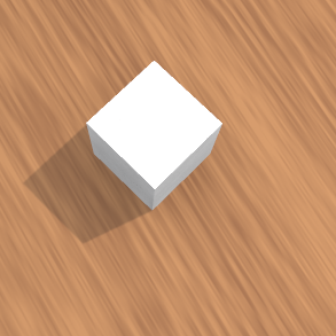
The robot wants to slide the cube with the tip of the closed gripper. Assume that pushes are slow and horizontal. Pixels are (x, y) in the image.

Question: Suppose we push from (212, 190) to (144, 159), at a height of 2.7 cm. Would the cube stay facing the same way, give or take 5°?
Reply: No
